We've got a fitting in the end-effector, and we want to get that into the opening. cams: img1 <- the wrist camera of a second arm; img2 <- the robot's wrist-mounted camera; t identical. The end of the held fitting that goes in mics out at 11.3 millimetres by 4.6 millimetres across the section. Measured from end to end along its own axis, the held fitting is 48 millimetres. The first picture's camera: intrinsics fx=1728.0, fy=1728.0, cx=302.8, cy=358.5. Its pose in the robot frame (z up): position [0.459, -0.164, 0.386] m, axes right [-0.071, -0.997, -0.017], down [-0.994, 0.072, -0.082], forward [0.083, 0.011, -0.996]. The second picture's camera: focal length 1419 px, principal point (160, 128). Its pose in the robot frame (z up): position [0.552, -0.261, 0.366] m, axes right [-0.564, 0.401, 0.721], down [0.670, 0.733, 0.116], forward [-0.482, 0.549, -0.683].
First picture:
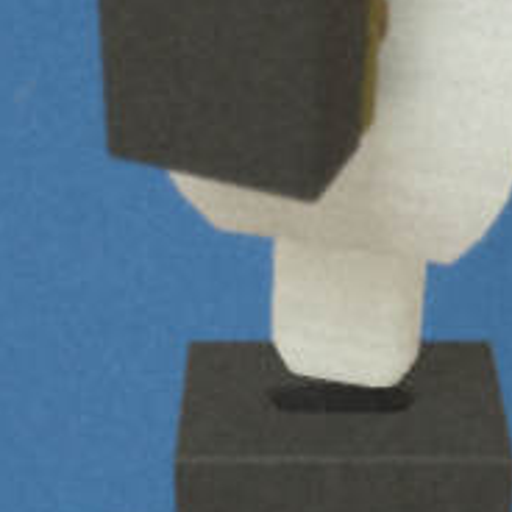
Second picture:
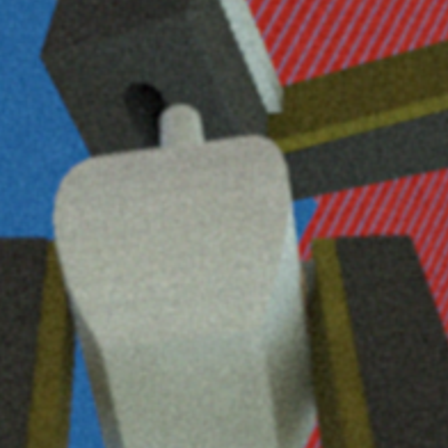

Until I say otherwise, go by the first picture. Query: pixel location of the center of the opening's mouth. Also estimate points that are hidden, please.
(342, 395)
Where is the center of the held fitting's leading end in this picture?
(343, 367)
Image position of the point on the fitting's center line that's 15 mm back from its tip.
(353, 199)
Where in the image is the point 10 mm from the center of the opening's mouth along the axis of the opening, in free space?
(343, 284)
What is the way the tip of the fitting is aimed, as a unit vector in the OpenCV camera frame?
[-0.03, 0.81, 0.59]
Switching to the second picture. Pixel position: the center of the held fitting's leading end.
(184, 137)
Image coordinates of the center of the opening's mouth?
(152, 122)
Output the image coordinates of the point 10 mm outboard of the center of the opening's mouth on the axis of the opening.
(143, 170)
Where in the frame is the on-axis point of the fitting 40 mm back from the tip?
(191, 353)
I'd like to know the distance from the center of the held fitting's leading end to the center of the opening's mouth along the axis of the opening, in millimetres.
5.2 mm
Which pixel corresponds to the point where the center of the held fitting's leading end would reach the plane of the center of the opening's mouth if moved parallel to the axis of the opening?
(187, 112)
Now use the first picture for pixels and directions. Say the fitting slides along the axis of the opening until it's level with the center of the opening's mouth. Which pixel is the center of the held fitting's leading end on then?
(342, 425)
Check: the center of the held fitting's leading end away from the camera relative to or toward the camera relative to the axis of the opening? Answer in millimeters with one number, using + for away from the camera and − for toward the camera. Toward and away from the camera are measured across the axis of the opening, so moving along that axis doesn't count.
-4.7
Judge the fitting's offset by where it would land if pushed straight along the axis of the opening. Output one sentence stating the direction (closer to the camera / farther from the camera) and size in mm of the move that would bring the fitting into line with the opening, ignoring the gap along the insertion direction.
Move it 4.7 mm farther from the camera.
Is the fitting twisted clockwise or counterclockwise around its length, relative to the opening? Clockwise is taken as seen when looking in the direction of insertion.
Clockwise
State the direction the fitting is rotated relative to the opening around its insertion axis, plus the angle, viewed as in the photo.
clockwise, 12.8°
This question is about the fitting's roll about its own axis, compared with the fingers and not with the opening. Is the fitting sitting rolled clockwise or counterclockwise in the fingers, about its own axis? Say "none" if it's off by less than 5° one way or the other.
Counterclockwise
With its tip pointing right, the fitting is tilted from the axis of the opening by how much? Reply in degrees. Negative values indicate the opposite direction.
-2.2
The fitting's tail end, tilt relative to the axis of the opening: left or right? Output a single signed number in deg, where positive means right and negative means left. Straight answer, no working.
2.2
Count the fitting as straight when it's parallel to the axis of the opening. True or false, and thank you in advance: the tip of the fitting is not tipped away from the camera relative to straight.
False
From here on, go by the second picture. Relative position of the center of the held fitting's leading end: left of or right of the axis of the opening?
Right
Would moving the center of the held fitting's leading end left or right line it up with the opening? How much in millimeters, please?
Left, 4.1 mm
